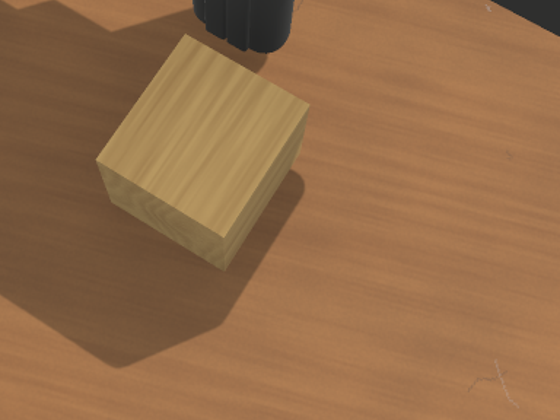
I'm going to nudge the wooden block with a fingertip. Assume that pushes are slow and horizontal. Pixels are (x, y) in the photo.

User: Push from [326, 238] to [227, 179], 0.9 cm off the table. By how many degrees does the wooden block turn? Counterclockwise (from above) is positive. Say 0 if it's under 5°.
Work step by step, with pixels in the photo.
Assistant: In the photo, it goes mostly left.
The center of mass is at [205, 156]. Projected to the push's height, it's at [205, 166].
The push's line passes through the center of mass.
Pushing left, through the center of mass, slides it with almost no turn.
Answer: 0
